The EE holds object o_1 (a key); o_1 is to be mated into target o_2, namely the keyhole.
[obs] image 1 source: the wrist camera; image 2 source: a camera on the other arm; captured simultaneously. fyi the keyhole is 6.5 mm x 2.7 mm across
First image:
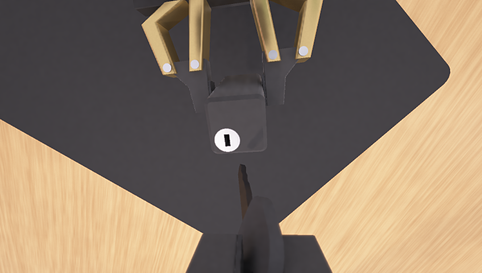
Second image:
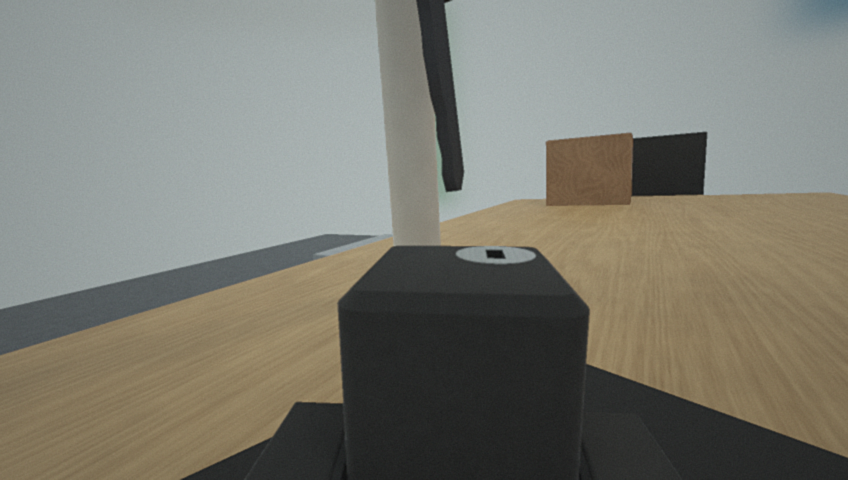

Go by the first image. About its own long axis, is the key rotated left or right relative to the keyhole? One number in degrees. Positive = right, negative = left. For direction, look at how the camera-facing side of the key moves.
23
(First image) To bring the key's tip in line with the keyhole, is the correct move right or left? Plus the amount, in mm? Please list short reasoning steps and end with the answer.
Tip at (241, 166), keyhole at (227, 140)
Gap along the axis ≈ 9.2 mm
Pushed straight in, it lands at (242, 156)
Its miss has a component of 18.1 px right
Scale that way ≈ 2.06 px/mm
Offset = 18.1 / 2.06 = 8.8 mm
Answer: 8.8 mm left
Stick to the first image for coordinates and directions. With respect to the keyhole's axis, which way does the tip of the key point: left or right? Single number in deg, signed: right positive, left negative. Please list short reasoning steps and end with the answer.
Tip at (241, 166)
30 mm back along its center line: (248, 213)
If it were straight, that would be at (237, 214)
The difference has a component of 10.7 px right
At about 3.06 px/mm, that's 10.7 / 3.06 = 3.5 mm
Its rear end leans asin(3.5 / 30) = 7° that way, so its tip points left
Answer: -7
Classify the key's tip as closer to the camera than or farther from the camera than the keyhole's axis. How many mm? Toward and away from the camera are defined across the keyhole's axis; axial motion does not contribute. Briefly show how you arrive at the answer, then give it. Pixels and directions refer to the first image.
The first image: tip at (241, 166), keyhole at (227, 140)
The second image: tip at (453, 191), keyhole at (495, 254)
Let g be the gap along the axis, d the offset away from the first image's camera, and s the offset to the right in the first image
s ≈ 8.8 mm
In the first image it looks 9.6 mm out along the axis: 0.44 g + 0.9 d - 0.09 s = 9.6
In the second image it looks 10.8 mm out along the axis: 0.98 g + 0.21 d + 0.04 s = 10.8
Solving: g = 9.1 mm, d = 7.1 mm
Answer: 7.1 mm farther
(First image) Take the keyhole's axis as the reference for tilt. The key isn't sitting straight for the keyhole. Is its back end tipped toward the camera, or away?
Toward
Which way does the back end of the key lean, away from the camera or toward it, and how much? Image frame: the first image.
Toward the camera, 2 degrees.
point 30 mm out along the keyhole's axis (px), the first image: (217, 176)
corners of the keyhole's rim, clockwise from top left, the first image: (223, 134), (229, 133), (230, 146), (225, 146)
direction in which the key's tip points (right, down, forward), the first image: [-0.07, -0.38, 0.92]
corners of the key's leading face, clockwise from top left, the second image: (445, 192), (450, 191), (461, 190), (457, 191)
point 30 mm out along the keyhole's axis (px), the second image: (499, 44)
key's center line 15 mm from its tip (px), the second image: (442, 102)
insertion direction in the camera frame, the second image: [0.01, 0.98, 0.18]
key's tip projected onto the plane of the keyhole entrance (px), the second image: (453, 242)
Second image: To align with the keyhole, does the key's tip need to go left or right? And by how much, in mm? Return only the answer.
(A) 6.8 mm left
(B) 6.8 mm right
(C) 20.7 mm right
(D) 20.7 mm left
B
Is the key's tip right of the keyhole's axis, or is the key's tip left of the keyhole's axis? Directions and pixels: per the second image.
left
